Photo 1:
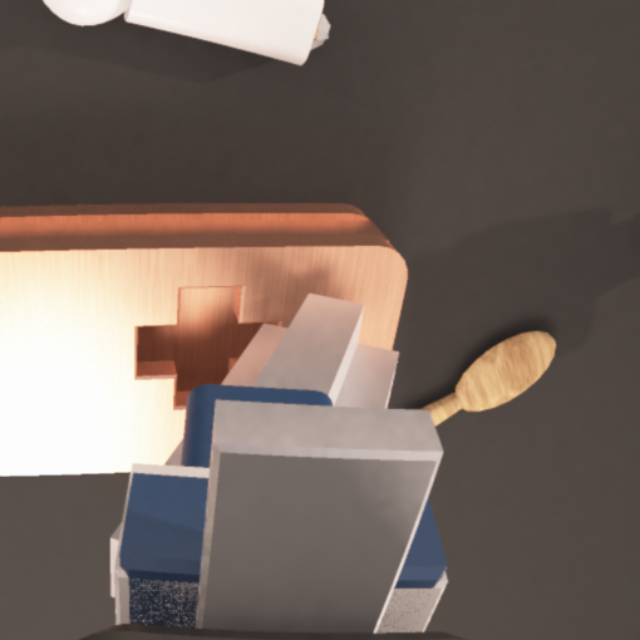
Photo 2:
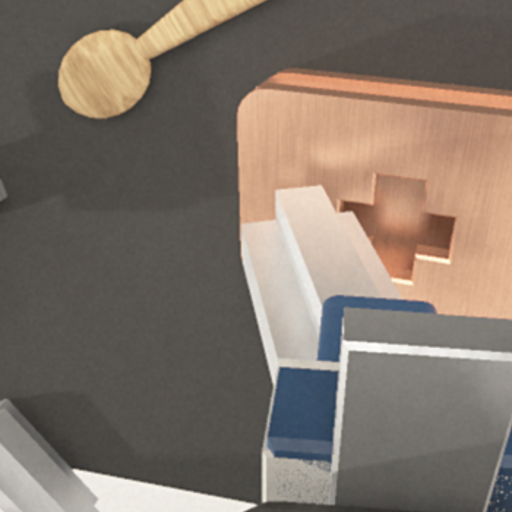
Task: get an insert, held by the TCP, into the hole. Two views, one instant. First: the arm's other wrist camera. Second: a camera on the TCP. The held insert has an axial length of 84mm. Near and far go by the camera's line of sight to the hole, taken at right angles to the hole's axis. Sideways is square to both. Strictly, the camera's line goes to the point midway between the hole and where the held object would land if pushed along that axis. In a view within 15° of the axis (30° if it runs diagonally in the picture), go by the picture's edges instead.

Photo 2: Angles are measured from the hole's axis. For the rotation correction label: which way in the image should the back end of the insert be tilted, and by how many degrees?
Left, 30°

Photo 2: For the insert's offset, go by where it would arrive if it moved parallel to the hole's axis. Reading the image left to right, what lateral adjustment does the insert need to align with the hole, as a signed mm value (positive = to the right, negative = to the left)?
+26.8 mm

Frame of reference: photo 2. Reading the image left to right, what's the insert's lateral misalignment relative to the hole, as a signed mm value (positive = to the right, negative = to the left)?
-26.8 mm

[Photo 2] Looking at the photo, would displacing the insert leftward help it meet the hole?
No

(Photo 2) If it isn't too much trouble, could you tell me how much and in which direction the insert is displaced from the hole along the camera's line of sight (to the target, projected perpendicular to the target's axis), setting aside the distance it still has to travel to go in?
9.5 mm away from the camera

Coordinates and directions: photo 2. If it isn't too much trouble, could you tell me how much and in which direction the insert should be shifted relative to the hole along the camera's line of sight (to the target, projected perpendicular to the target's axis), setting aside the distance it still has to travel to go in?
9.5 mm toward the camera
